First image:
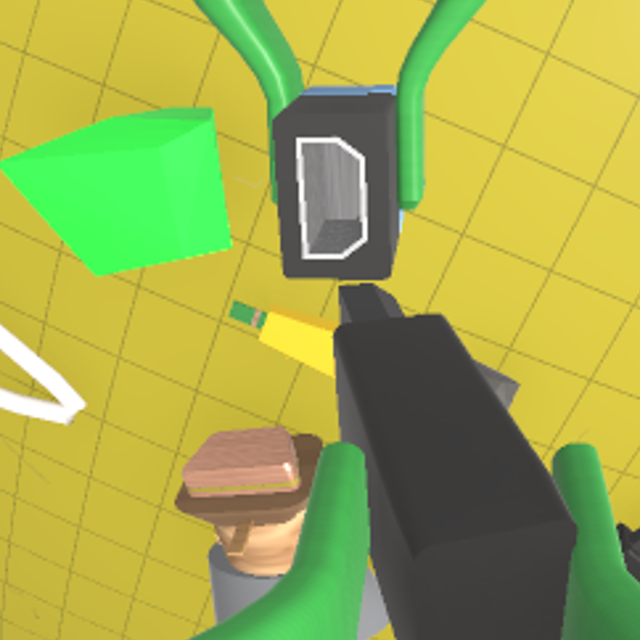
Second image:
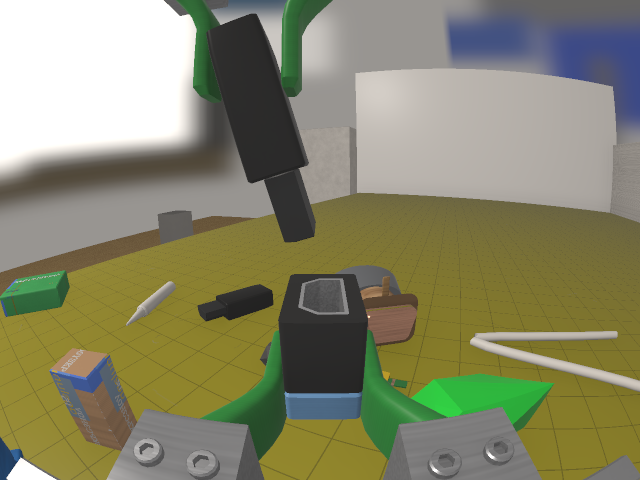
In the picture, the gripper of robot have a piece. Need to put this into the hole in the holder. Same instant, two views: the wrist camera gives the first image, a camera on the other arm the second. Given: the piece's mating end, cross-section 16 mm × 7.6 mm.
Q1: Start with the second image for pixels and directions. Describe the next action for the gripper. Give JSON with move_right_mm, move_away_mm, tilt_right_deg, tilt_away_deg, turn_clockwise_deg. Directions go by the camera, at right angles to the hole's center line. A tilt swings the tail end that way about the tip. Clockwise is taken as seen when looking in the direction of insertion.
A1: {"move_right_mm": 4.8, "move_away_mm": -16.9, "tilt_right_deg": 16, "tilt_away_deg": 0, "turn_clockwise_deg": 0}
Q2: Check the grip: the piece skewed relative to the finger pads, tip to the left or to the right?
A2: Right
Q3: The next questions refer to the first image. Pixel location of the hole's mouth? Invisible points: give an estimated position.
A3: (332, 199)
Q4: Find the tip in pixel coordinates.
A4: (368, 336)
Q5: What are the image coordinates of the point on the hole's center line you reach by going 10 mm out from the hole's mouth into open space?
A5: (321, 221)
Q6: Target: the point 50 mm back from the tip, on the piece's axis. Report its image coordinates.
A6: (477, 582)
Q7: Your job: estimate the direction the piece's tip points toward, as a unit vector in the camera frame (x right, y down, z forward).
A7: [-0.26, -0.30, 0.92]
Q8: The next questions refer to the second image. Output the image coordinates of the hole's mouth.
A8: (323, 294)
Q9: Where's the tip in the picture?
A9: (301, 233)
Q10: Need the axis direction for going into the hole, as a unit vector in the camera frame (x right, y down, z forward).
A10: [0.01, 0.97, 0.25]
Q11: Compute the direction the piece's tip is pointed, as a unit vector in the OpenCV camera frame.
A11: [0.29, 0.93, 0.24]
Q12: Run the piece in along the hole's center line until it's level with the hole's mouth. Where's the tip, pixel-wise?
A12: (302, 268)
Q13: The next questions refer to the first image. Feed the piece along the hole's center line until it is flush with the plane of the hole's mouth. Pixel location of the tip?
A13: (375, 307)
